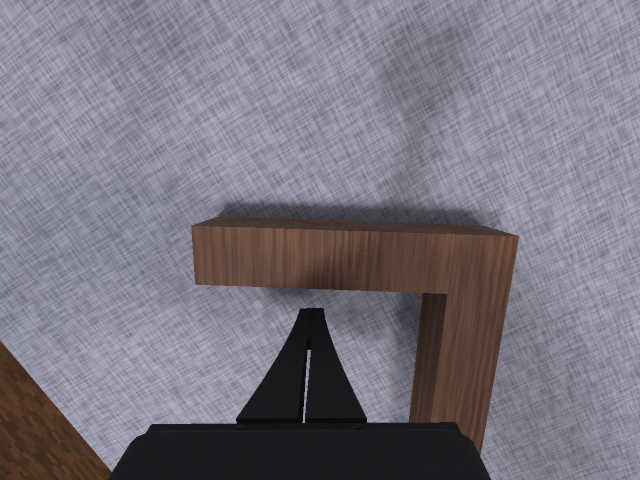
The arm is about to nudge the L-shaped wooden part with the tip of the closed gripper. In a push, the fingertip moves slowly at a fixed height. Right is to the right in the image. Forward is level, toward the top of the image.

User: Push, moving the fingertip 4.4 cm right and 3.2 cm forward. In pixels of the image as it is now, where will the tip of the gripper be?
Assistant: (398, 255)

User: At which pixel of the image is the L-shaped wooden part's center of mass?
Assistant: (395, 311)

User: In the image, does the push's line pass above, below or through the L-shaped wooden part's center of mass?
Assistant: Above it

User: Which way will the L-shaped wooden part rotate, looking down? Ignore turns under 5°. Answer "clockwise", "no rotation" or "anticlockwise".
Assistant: clockwise
